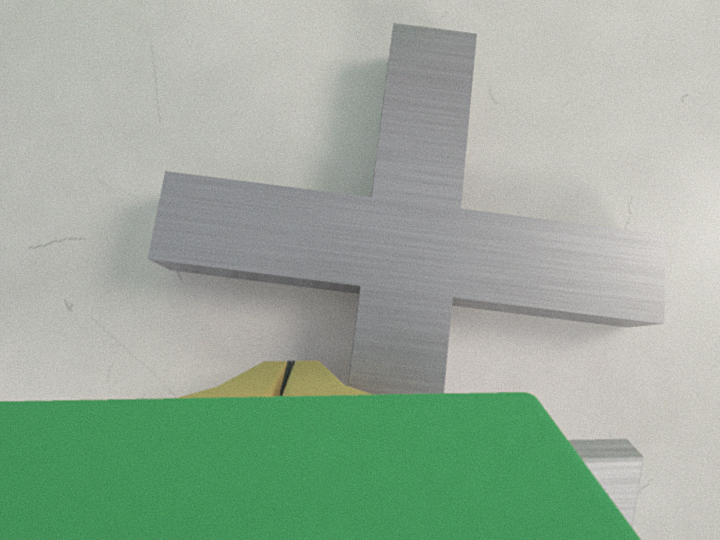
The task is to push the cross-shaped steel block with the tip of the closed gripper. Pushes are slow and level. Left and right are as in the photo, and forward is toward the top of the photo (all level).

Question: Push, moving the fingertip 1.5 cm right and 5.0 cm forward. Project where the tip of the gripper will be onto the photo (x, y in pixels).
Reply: (350, 193)

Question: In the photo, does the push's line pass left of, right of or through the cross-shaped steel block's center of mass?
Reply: Left of it

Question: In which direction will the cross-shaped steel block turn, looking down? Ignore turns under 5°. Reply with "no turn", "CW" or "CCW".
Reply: CW
